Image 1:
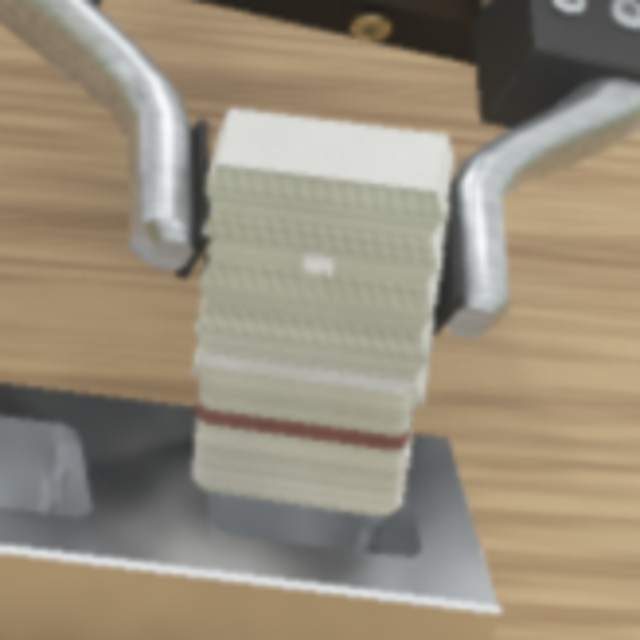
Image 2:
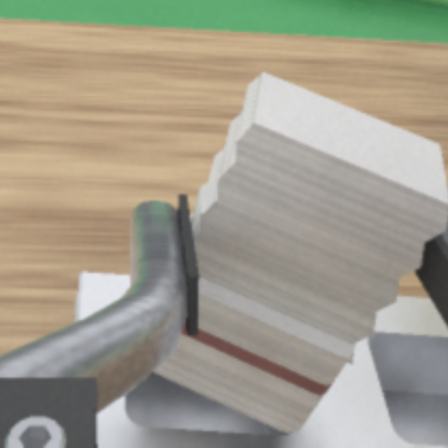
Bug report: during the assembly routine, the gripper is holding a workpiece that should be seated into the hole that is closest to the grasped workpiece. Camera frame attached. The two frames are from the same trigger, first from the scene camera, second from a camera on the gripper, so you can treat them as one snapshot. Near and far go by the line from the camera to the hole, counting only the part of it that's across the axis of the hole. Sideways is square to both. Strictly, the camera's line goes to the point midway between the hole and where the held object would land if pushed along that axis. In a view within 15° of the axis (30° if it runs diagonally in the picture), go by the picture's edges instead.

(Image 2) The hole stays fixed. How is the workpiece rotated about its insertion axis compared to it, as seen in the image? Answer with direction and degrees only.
clockwise 15 degrees
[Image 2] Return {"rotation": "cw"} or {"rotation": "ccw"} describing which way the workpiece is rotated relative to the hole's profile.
{"rotation": "cw"}
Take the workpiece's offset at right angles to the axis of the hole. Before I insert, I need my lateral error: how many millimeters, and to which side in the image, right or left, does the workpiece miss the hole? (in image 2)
2.1 mm, right
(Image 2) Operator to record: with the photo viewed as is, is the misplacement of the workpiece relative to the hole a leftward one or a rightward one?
Rightward
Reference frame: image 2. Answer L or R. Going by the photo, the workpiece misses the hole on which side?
R
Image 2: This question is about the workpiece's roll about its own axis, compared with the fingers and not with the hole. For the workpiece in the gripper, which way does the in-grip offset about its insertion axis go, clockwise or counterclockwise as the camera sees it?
clockwise
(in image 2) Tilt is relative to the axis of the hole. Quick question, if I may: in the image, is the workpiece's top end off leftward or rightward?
It is off 10° rightward.
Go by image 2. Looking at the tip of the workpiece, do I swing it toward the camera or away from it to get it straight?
Away
